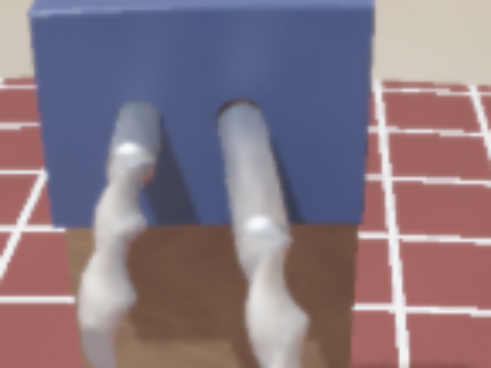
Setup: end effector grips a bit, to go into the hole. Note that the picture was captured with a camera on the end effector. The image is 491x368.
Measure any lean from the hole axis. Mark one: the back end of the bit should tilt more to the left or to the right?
left
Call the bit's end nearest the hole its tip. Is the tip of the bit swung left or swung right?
It's swung left.
